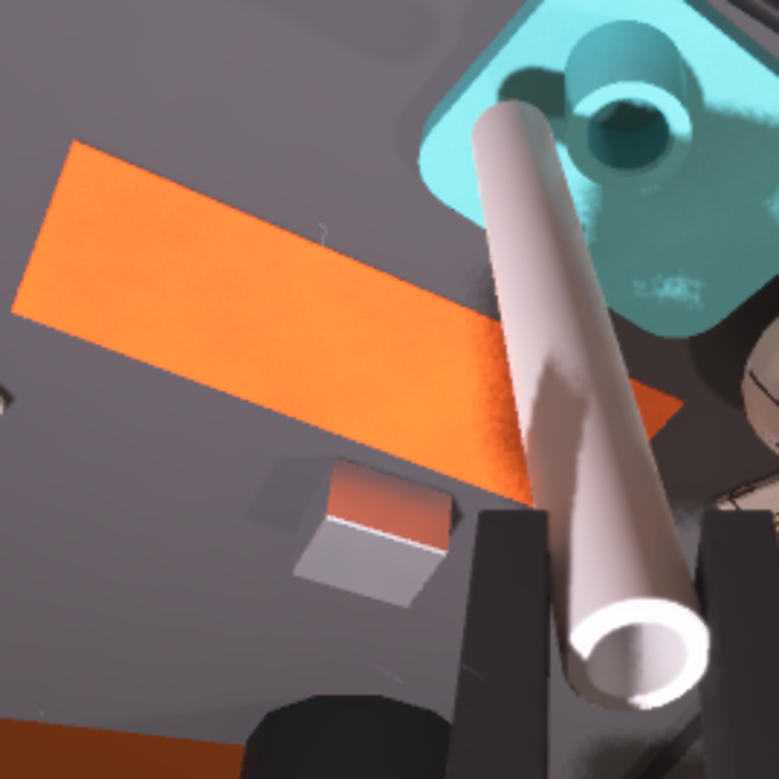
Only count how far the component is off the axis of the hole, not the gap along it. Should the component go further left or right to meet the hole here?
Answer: right

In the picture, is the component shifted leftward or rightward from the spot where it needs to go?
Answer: It's shifted leftward.

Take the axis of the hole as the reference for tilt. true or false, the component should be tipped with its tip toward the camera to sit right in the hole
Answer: true

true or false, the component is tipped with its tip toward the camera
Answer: false

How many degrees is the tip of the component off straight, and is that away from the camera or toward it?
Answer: 12°, away from the camera

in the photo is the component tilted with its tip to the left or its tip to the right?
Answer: left

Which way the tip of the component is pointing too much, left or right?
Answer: It points too much to the left.

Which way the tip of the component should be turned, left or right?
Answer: It should be turned to the right.

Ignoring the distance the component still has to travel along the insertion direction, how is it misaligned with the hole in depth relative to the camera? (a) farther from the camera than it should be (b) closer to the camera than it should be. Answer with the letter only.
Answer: b

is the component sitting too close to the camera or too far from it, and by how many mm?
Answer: too close to the camera, 1 mm
